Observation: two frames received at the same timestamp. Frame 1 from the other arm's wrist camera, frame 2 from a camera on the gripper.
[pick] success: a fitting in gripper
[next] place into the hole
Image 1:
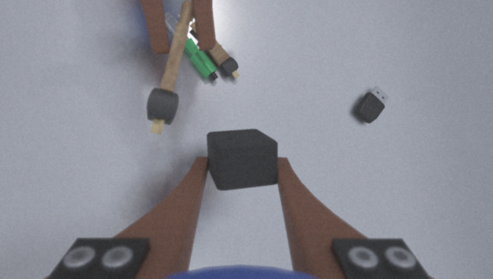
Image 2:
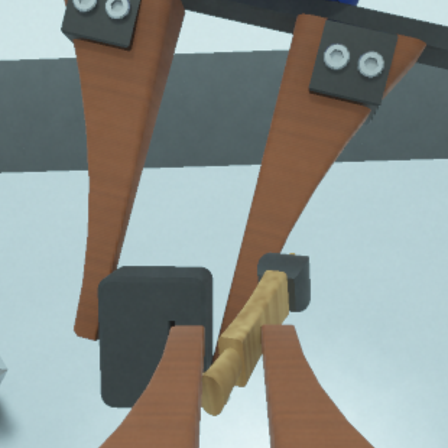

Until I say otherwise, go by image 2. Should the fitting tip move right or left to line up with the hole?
left
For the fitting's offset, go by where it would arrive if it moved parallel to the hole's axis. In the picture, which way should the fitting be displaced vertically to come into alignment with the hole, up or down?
Down
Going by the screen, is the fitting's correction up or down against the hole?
The correction is down on the screen.
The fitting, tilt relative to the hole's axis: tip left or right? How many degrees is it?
right, 18 degrees
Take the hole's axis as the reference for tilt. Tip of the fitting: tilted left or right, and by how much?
Right by 18°
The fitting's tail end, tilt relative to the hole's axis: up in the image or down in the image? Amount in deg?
down, 20 degrees
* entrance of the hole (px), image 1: (227, 138)
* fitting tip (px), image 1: (155, 133)
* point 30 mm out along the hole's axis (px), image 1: (224, 65)
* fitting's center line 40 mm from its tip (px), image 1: (182, 28)
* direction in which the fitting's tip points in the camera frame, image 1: [-0.19, 0.96, -0.21]
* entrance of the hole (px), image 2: (176, 329)
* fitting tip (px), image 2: (298, 260)
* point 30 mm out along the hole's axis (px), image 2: (155, 364)
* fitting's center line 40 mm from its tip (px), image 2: (230, 365)
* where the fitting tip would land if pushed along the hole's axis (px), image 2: (298, 255)
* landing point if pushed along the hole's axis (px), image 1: (157, 155)
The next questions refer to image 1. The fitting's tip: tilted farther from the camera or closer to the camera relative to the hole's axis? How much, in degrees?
closer, 22 degrees
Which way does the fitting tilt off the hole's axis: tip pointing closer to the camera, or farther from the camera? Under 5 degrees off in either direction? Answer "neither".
closer
